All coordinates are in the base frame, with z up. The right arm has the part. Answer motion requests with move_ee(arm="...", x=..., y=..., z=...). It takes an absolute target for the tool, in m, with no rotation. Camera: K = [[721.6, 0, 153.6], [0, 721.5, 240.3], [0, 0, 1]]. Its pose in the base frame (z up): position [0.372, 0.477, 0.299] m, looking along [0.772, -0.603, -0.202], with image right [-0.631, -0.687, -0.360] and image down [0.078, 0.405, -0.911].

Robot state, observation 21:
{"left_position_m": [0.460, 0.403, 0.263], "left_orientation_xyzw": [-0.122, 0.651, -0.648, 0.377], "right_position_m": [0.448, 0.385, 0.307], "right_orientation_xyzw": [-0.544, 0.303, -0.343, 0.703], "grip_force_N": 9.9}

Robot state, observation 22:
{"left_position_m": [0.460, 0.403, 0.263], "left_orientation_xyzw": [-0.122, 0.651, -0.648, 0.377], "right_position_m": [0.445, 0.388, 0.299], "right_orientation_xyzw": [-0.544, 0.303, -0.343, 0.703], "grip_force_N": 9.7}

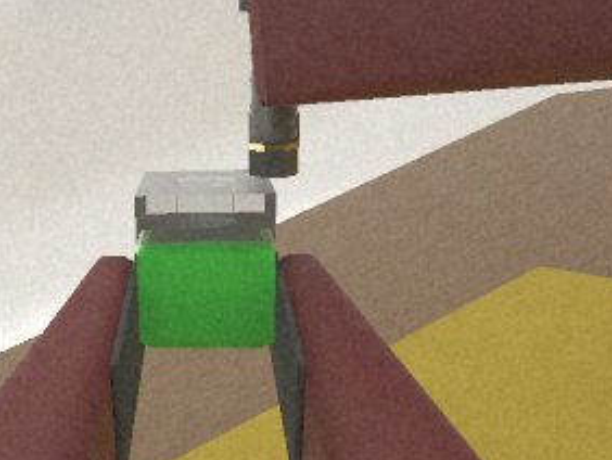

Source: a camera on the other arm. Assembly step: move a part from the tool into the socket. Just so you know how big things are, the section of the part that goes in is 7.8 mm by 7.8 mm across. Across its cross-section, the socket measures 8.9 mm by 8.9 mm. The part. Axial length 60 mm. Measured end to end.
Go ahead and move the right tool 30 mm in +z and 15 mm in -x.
move_ee(arm="right", x=0.430, y=0.388, z=0.329)
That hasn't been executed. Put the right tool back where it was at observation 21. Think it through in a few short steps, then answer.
Now at [0.445, 0.388, 0.299]
Move by [0.003, -0.003, 0.008]
x: 0.445 + 0.003 = 0.448
y: 0.388 - 0.003 = 0.385
z: 0.299 + 0.008 = 0.307
=> move_ee(arm="right", x=0.448, y=0.385, z=0.307)
